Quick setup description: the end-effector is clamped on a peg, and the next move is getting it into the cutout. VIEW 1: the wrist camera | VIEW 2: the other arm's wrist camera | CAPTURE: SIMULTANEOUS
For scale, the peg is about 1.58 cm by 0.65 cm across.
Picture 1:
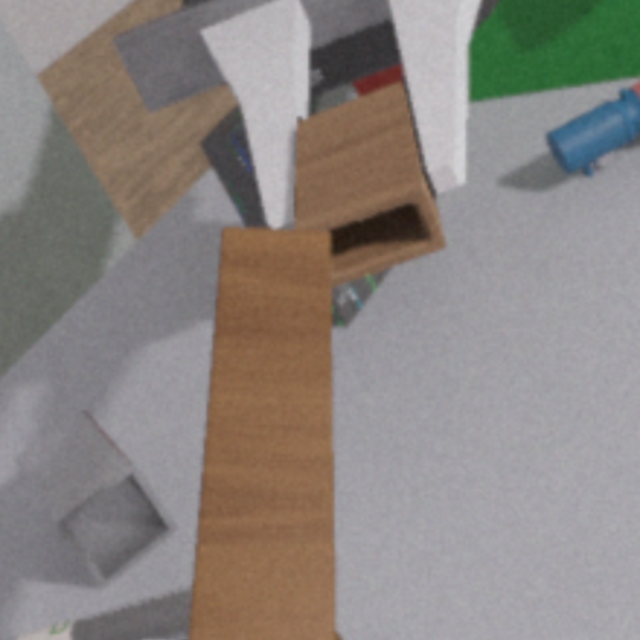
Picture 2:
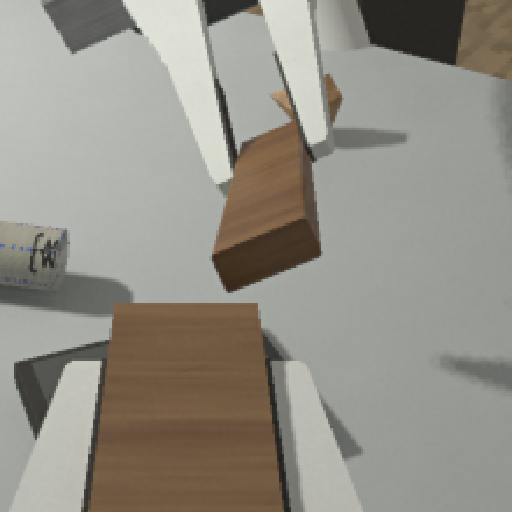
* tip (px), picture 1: (275, 244)
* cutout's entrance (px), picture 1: (371, 240)
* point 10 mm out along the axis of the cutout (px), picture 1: (374, 274)
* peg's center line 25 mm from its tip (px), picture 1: (270, 382)
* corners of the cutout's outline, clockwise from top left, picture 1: (312, 239), (413, 203), (429, 241), (329, 276)
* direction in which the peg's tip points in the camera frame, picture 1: [0.03, -0.69, 0.72]
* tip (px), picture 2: (266, 255)
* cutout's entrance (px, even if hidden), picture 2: (186, 335)
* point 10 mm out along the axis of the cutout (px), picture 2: (186, 293)
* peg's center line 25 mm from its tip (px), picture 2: (269, 210)
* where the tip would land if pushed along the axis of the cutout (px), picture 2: (270, 284)
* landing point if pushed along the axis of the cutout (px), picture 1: (276, 220)
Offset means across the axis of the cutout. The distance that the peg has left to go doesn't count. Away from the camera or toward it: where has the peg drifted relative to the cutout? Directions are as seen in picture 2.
Toward it
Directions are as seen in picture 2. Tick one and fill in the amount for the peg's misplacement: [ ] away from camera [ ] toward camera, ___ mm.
Toward camera, 7.8 mm
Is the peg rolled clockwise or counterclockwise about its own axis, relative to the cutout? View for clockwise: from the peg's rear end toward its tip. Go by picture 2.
clockwise
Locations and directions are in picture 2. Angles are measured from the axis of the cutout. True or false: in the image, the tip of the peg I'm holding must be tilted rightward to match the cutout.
True
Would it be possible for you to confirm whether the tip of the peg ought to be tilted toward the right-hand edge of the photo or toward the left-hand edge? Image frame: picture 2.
It ought to be tilted toward the right-hand edge.
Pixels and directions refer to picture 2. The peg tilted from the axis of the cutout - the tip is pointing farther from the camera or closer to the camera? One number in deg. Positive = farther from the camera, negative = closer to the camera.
-16
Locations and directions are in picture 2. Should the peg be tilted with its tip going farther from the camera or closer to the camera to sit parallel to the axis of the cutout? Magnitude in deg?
16 degrees farther
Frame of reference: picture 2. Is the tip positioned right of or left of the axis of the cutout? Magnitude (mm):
12.6 mm right
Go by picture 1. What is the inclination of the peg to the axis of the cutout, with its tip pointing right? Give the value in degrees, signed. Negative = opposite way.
1
